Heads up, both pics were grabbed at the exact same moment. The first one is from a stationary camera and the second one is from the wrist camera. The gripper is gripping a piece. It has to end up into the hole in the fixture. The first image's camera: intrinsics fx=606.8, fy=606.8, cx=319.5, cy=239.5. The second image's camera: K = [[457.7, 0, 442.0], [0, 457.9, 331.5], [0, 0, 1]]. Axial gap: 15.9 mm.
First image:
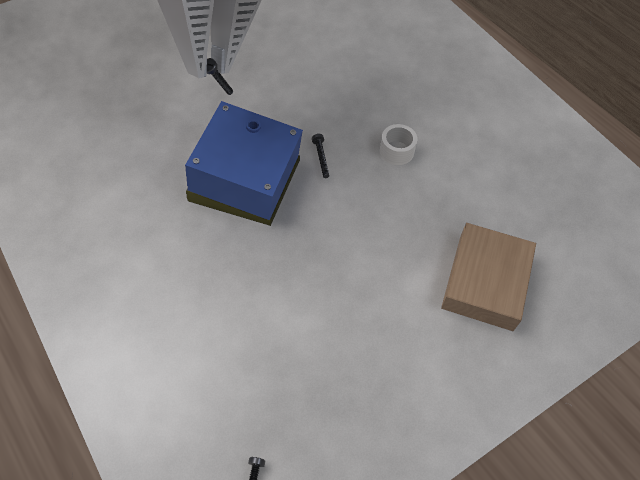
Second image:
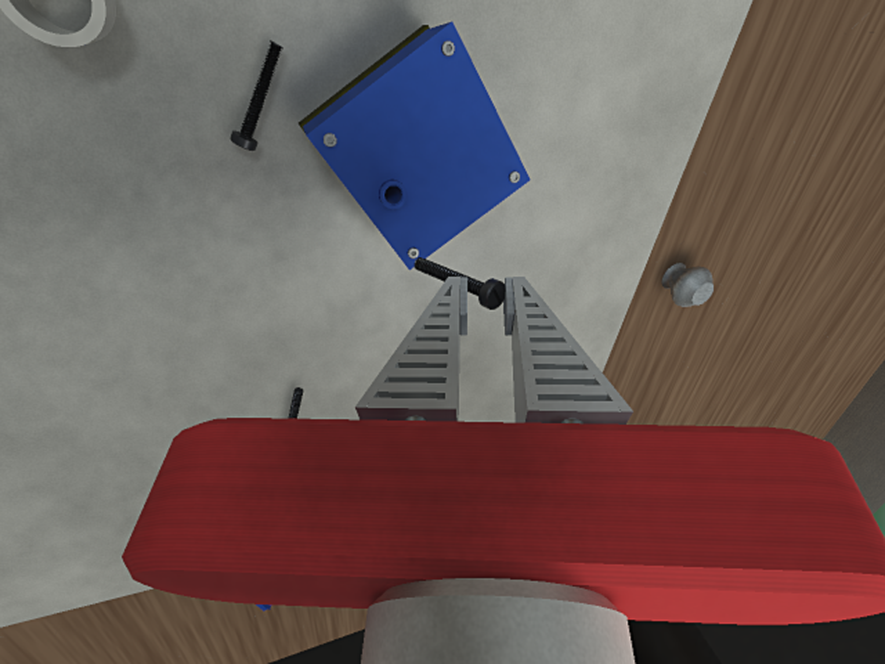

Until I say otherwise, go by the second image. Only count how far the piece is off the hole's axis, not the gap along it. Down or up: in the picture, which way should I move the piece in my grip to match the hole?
up

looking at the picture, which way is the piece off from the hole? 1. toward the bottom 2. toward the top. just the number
1

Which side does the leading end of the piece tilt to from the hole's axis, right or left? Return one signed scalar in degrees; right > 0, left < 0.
-25

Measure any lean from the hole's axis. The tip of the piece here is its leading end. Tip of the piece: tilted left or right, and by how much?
Left by 25°

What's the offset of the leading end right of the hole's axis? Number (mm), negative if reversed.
5.0

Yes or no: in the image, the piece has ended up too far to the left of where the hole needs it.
No
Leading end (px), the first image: (230, 91)
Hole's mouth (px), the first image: (253, 124)
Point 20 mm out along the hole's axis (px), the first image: (254, 105)
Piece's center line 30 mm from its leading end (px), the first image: (213, 70)
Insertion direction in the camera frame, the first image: [-0.13, 0.47, 0.87]
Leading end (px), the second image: (418, 263)
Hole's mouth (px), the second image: (393, 195)
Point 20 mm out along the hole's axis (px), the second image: (405, 208)
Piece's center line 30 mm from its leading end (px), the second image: (478, 288)
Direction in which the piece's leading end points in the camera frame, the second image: [-0.67, -0.36, 0.65]
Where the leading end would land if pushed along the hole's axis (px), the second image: (408, 249)
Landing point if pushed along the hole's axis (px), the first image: (229, 107)

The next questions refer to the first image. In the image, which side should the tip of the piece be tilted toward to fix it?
Left

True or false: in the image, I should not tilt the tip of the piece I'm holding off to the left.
False
